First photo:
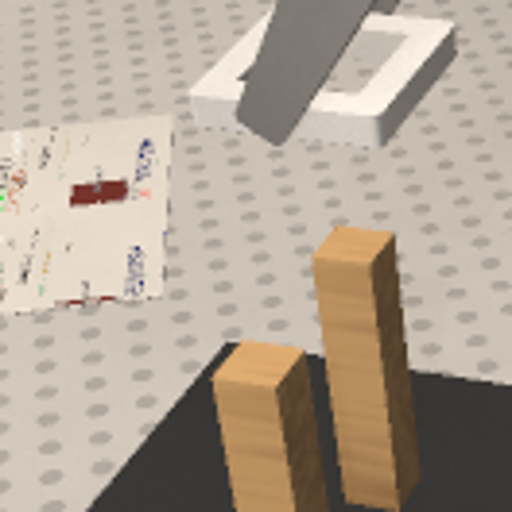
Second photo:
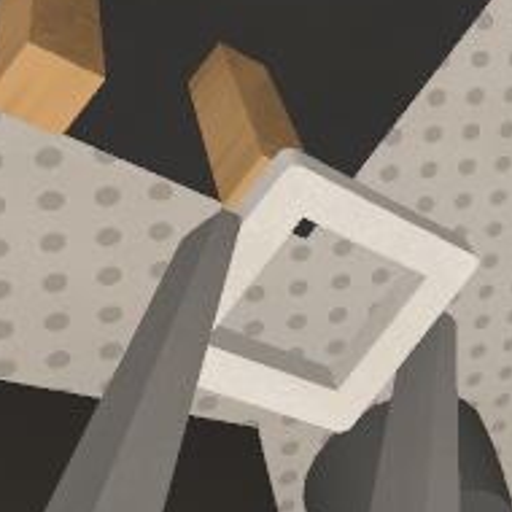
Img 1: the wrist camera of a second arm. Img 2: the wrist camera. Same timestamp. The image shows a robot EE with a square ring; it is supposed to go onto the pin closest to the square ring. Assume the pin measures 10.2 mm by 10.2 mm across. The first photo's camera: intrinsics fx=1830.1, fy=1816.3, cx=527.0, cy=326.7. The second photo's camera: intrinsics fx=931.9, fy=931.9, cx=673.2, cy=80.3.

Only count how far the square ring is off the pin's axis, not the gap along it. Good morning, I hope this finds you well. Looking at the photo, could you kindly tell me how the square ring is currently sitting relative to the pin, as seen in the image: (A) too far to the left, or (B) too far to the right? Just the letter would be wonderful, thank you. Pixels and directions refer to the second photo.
B

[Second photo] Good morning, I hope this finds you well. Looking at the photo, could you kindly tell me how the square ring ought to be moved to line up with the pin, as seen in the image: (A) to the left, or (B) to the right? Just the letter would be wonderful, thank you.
A

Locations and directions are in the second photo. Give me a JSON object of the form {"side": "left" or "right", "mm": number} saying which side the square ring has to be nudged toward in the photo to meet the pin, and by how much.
{"side": "left", "mm": 1.0}
